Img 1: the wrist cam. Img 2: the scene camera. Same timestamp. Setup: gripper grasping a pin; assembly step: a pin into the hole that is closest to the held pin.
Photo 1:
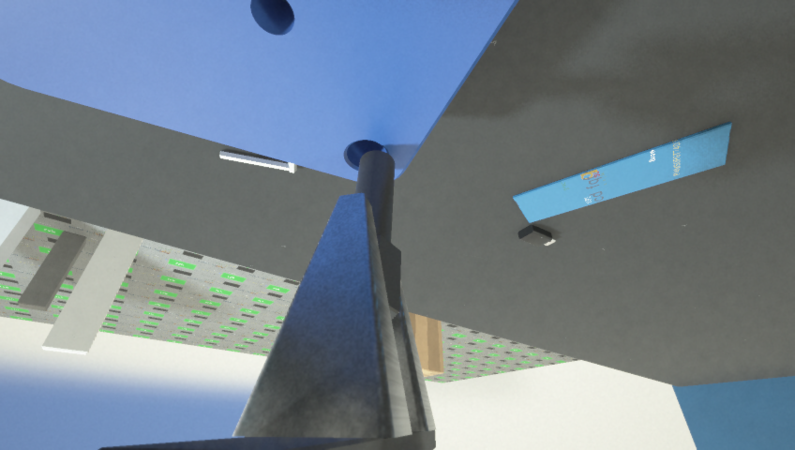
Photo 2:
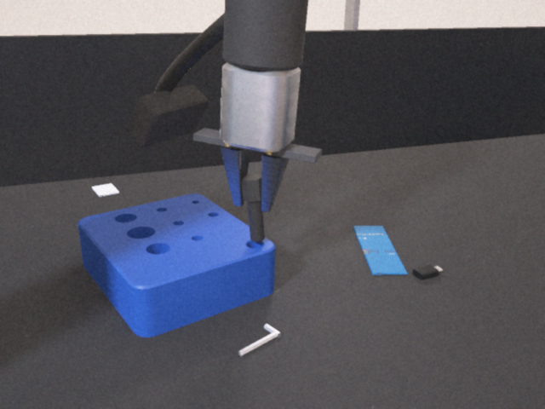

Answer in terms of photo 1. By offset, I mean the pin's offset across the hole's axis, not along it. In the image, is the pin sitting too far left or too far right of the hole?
Right
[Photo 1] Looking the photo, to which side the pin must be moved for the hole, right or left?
Left
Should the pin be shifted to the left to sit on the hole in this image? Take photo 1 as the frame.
Yes
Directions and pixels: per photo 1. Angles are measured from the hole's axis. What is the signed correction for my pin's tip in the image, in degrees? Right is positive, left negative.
-2°
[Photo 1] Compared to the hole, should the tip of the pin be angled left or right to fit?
Left.
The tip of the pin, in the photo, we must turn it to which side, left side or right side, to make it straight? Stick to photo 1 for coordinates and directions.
left
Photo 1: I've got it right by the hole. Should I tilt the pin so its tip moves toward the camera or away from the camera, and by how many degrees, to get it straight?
Tip toward the camera, 5°
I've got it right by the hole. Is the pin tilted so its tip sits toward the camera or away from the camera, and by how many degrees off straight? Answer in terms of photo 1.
Tip away from the camera, 5°
